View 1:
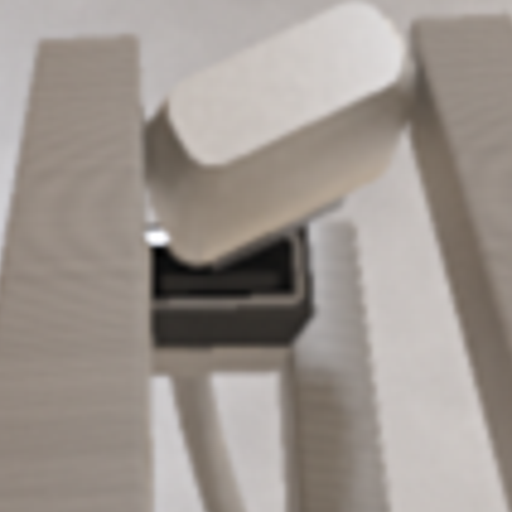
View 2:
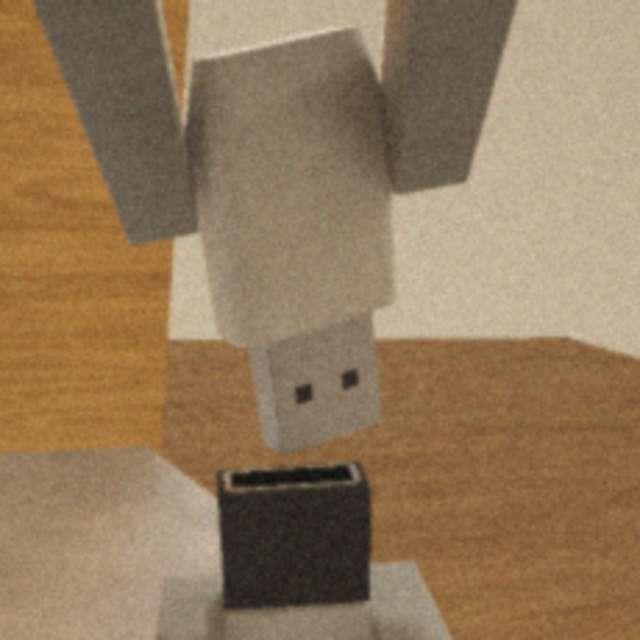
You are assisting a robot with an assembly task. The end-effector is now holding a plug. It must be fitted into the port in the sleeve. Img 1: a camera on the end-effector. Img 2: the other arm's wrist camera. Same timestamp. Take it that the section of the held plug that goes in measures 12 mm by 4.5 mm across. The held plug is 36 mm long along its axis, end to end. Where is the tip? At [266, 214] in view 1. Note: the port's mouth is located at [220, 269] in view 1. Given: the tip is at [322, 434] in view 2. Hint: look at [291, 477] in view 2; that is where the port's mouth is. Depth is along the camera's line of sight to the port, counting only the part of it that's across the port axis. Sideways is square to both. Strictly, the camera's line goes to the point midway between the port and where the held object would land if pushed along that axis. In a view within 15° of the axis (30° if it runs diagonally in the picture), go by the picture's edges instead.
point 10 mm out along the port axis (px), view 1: [234, 237]
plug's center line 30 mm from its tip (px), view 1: [281, 109]
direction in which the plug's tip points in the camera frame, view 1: [0.04, 0.26, 0.96]
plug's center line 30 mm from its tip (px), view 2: [285, 118]
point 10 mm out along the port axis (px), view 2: [288, 380]
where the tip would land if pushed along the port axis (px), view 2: [323, 463]
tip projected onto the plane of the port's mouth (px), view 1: [261, 225]
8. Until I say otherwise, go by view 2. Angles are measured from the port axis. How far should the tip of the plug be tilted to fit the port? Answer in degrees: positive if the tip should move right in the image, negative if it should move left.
-6°
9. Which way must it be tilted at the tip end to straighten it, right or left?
left
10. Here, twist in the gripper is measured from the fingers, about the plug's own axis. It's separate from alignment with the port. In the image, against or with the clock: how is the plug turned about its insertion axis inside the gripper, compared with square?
against the clock
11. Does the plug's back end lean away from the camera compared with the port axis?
no
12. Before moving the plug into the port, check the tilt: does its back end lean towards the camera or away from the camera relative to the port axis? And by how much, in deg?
towards, 3°
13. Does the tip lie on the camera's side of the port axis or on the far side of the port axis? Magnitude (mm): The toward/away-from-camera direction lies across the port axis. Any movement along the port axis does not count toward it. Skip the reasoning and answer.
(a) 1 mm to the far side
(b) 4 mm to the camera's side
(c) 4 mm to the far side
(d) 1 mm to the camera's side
c
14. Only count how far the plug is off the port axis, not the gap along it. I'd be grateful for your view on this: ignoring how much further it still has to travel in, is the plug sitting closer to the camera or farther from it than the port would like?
farther
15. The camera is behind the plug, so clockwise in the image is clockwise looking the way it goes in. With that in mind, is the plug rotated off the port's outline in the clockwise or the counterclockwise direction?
It's rotated off in the counterclockwise direction.
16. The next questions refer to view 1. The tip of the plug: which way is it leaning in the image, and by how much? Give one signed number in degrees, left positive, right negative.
-4°
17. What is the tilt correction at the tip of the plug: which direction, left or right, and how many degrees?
Left, 4°
